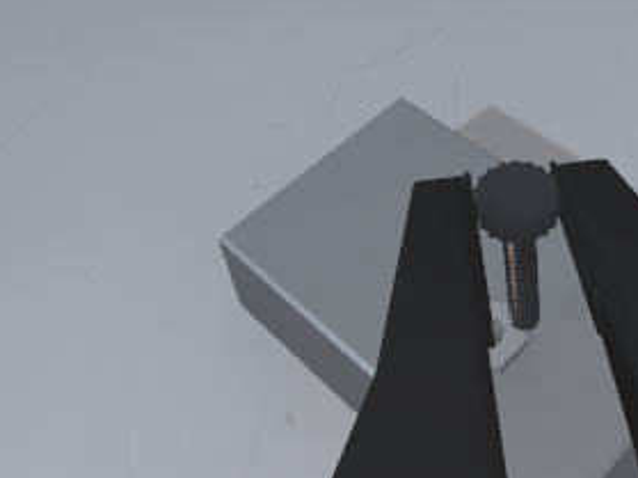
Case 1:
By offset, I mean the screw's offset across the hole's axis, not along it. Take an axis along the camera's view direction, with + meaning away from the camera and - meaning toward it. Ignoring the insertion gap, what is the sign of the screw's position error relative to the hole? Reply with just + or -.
-

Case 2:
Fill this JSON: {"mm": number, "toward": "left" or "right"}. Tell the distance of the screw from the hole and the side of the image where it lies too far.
{"mm": 4.9, "toward": "right"}

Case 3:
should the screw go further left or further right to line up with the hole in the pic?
further left
